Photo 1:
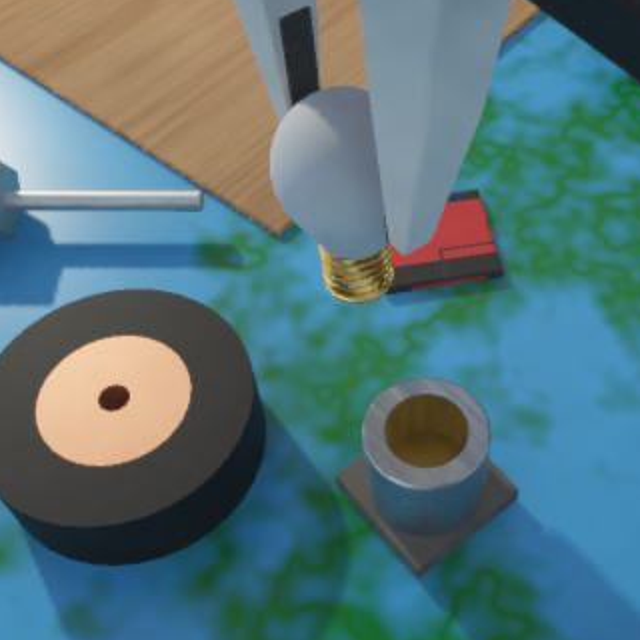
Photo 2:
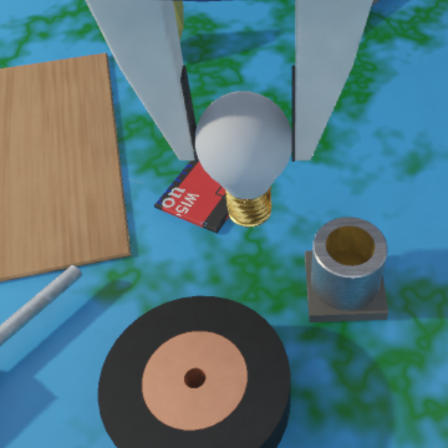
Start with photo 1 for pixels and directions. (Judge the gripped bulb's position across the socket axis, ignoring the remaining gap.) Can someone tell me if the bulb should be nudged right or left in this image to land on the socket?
It should be nudged right.
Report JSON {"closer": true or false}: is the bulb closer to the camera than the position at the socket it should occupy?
{"closer": false}
